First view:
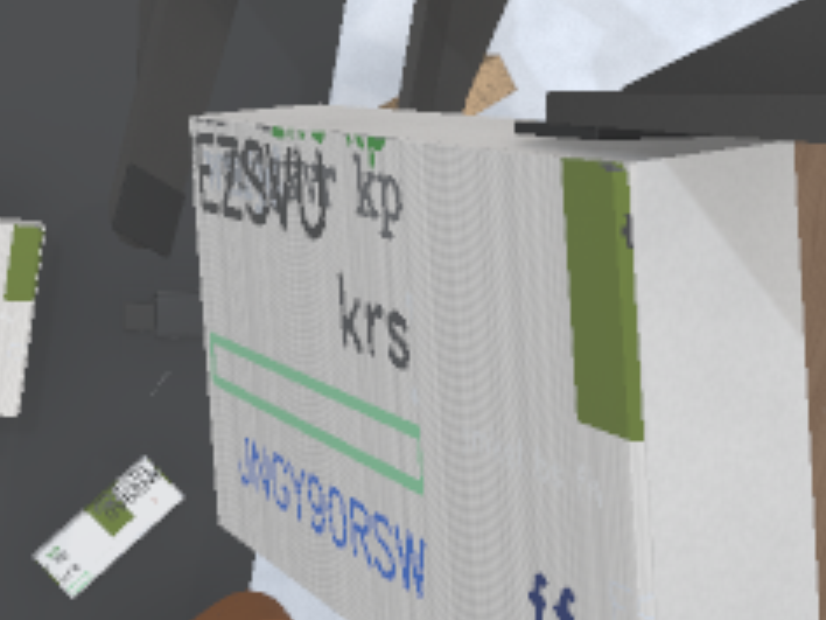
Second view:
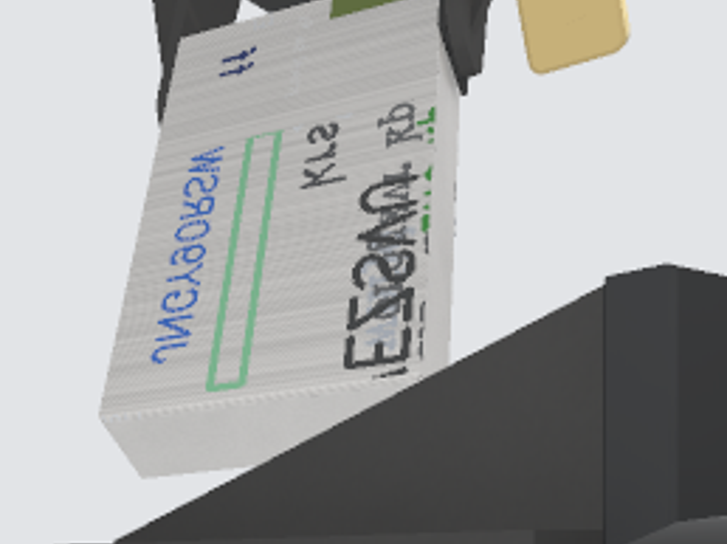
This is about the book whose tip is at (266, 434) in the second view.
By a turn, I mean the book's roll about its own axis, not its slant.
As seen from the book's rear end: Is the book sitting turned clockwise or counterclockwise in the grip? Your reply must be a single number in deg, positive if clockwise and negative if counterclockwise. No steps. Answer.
-4
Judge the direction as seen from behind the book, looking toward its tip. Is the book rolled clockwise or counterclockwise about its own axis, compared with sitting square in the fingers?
counterclockwise
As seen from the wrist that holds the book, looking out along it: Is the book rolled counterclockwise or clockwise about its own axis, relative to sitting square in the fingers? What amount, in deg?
counterclockwise, 4°
